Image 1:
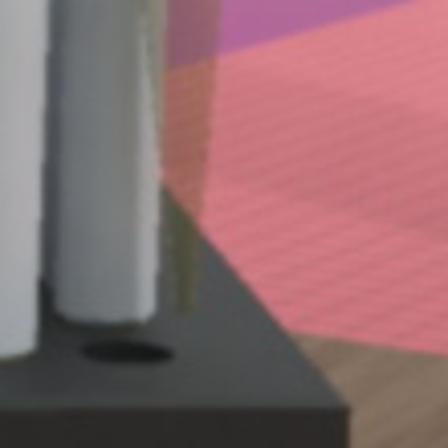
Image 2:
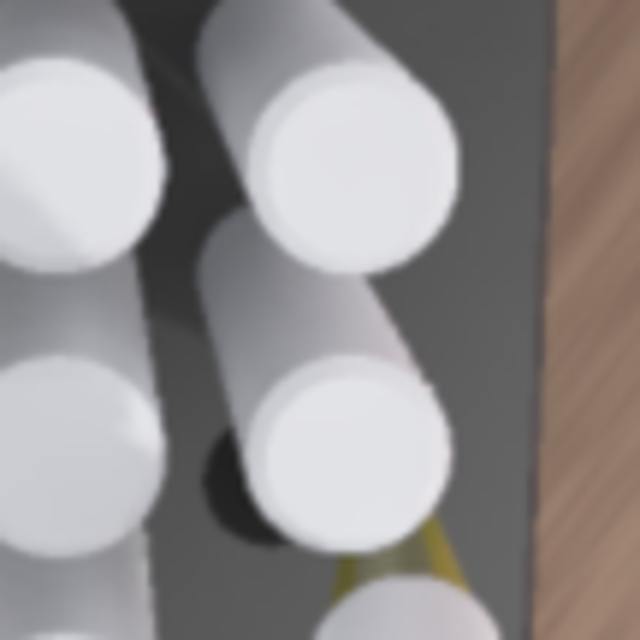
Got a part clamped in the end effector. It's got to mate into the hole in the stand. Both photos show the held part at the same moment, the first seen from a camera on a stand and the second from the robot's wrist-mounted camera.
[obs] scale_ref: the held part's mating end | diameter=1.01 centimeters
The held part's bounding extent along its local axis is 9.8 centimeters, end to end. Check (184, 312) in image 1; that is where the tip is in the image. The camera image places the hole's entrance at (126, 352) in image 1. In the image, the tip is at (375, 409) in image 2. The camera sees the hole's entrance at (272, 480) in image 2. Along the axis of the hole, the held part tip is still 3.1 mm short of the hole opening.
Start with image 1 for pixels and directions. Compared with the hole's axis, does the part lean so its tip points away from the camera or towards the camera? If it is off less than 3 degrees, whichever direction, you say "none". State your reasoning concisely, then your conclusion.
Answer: If it were straight, the part would be seen about 76° from end-on
It's seen about 70° from end-on
Its rear end leans 76 - 70 = 6° towards the camera, so its tip points away from the camera
Answer: away

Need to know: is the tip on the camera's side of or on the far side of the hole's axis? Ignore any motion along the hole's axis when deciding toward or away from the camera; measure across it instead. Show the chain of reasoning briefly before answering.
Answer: Image 1: tip at (184, 312), hole at (126, 352)
Image 2: tip at (375, 409), hole at (272, 480)
Let g be the gap along the axis, d the offset away from image 1's camera, and s the offset to the right in image 1
s ≈ 6.2 mm
In image 1 it looks 4.8 mm out along the axis: 0.97 g + 0.24 d = 4.8
In image 2 it looks -2.9 mm out along the axis: 0.28 g - 0.86 d + 0.43 s = -2.9
Solving: g = 3.1 mm, d = 7.5 mm
Answer: far side

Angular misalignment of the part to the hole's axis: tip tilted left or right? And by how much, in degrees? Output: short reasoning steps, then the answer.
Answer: Tip at (184, 312)
30 mm back along its center line: (181, 55)
If it were straight, that would be at (195, 48)
The difference has a component of 13.6 px left
At about 9.07 px/mm, that's 13.6 / 9.07 = 1.5 mm
Its rear end leans asin(1.5 / 30) = 3° that way, so its tip points right
Answer: 3 degrees right
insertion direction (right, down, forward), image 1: [-0.03, 0.99, 0.14]
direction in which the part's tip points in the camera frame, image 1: [0.02, 0.97, 0.26]
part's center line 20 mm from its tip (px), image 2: (387, 509)
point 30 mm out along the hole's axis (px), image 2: (308, 600)
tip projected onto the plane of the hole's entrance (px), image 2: (370, 400)
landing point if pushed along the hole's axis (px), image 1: (183, 338)
